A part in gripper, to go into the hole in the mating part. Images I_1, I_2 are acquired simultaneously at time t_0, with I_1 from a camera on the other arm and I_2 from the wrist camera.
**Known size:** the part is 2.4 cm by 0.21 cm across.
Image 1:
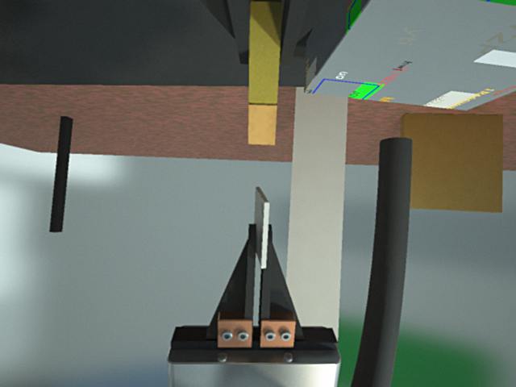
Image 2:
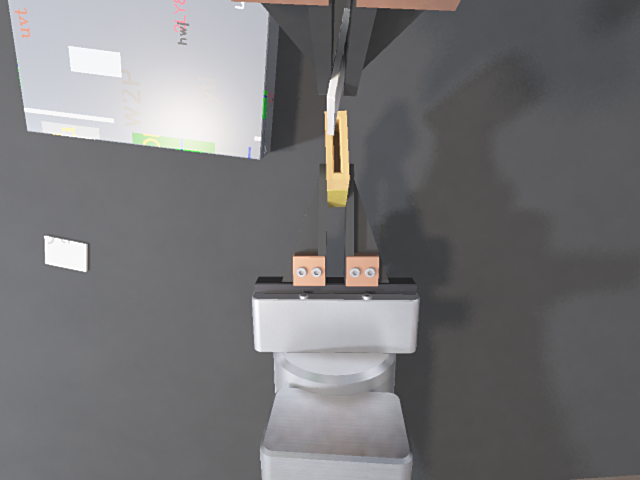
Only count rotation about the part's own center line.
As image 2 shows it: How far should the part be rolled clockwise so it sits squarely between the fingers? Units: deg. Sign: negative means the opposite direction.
-8

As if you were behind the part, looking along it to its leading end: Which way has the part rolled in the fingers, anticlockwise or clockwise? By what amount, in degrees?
Clockwise, 8°

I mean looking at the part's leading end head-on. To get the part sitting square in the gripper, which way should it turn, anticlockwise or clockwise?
Clockwise
